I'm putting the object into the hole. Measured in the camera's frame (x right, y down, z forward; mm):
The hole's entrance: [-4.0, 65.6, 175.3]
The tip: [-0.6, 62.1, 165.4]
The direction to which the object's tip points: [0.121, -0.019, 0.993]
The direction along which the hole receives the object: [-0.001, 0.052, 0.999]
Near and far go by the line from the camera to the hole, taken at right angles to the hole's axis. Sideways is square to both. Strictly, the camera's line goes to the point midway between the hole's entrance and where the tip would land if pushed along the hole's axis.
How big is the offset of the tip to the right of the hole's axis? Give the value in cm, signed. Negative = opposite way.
0.33

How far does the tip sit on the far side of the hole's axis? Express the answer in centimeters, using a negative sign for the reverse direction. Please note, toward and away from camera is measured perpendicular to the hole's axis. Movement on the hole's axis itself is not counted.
-0.31

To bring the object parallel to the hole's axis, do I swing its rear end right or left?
right

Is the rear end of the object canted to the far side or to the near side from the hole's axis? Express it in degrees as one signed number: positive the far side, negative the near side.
4
